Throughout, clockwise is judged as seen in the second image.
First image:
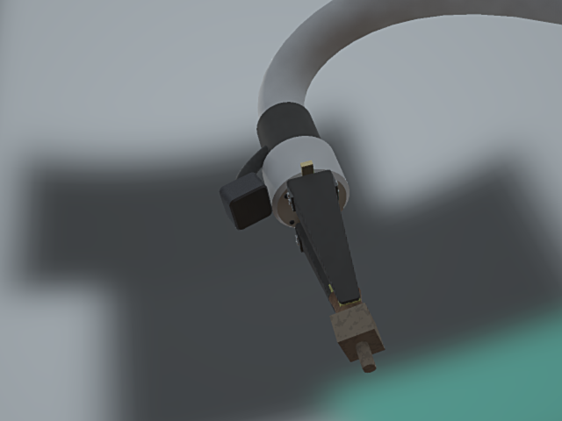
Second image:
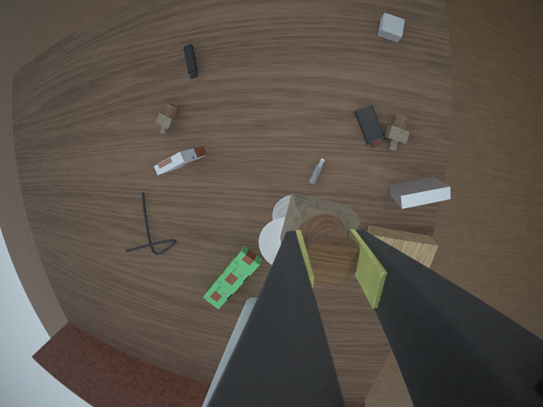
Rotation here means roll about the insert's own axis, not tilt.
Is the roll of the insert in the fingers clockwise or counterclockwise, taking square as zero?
Clockwise
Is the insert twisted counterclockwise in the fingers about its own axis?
No
